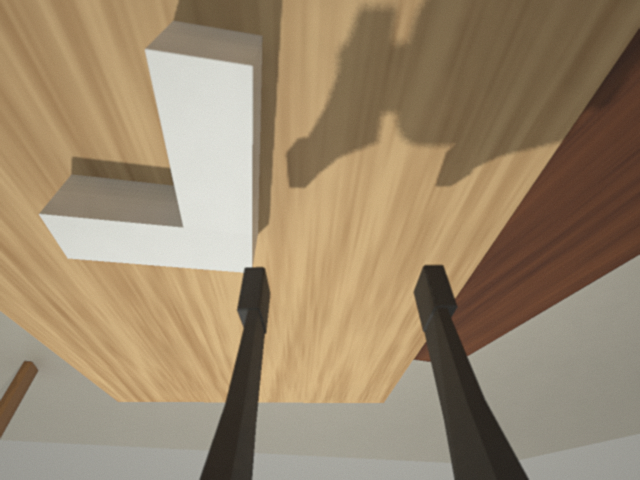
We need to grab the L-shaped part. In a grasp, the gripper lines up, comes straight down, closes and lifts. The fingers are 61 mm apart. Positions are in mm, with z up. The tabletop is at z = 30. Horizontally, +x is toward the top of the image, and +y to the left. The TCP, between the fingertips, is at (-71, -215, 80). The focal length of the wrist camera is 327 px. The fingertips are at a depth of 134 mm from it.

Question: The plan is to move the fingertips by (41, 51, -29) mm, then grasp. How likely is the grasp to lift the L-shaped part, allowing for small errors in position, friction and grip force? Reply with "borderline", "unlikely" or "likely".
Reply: likely

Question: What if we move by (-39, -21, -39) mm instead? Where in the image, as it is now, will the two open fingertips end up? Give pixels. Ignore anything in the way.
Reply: (319, 264) and (424, 262)

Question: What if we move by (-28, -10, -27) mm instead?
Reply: (298, 269) and (413, 267)

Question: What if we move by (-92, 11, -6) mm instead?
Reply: (268, 357) and (365, 356)
